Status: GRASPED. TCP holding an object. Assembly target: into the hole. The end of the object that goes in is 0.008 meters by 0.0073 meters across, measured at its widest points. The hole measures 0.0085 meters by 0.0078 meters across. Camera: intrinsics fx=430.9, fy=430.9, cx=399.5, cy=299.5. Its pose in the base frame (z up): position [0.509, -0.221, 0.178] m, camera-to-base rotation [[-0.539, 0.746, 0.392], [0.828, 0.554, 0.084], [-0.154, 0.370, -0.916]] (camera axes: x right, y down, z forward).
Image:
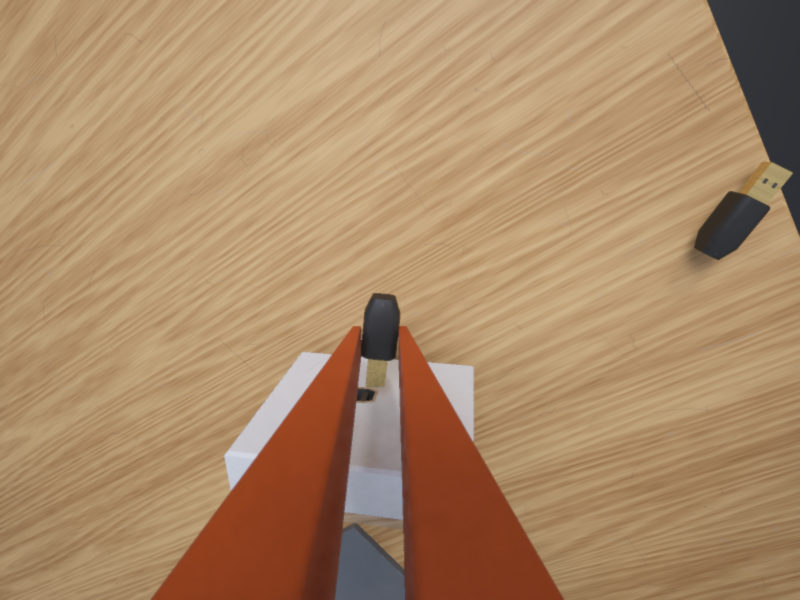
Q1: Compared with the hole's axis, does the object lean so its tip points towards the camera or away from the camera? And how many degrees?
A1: Towards, 3°
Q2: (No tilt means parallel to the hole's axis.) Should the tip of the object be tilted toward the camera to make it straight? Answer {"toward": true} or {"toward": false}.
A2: {"toward": false}
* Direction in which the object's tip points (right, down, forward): [-0.11, 0.95, 0.31]
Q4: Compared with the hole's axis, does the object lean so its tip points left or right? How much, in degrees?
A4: Left, 6°
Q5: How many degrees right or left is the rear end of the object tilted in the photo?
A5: 6° right.
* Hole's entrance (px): [364, 395]
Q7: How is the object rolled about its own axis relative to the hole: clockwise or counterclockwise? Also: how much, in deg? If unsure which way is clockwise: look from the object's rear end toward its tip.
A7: Counterclockwise, 10°
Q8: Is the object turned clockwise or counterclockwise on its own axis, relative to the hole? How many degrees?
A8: Counterclockwise, 10°
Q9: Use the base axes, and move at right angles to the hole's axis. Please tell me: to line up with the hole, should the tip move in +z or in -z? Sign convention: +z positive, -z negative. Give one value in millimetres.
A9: -1.9
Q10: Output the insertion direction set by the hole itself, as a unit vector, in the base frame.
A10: [0.84, 0.54, 0.00]
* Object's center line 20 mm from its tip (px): [380, 334]
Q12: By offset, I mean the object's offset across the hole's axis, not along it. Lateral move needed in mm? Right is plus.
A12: -4.4 mm
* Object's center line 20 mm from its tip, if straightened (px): [374, 335]
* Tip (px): [375, 382]
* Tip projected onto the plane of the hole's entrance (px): [375, 399]
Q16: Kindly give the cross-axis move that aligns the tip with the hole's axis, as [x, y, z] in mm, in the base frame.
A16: [2.7, -4.2, -1.9]
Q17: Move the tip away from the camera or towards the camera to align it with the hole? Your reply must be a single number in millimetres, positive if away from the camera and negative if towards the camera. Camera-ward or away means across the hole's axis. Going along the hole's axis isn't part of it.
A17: 3.0
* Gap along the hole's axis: 7.5 mm
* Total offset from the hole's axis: 5.3 mm
